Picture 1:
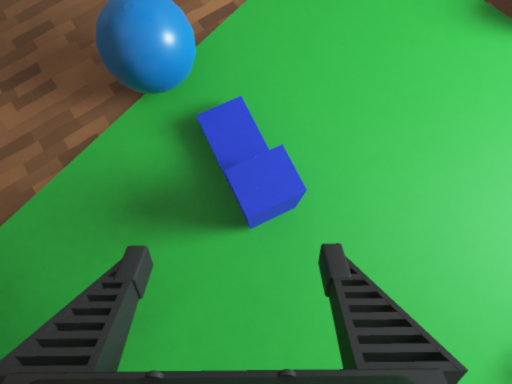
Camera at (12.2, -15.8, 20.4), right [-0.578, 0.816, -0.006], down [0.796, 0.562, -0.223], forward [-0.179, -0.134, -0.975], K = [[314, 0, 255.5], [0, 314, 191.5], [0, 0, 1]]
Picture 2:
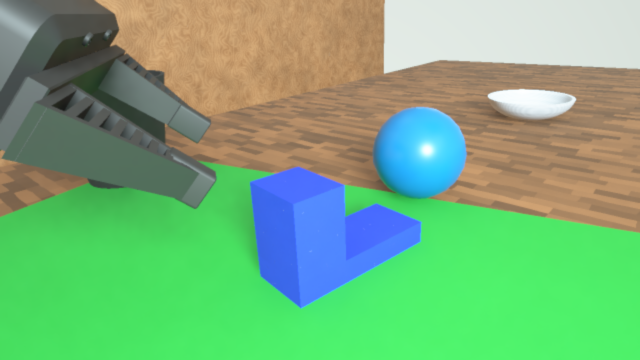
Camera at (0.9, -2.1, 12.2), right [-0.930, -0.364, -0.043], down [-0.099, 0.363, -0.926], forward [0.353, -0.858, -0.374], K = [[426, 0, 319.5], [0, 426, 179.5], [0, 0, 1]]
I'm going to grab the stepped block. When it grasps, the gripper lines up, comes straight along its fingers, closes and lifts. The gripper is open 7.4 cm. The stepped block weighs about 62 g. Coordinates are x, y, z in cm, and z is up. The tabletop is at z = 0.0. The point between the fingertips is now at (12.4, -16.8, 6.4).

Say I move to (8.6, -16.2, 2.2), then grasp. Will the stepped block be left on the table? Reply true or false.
true
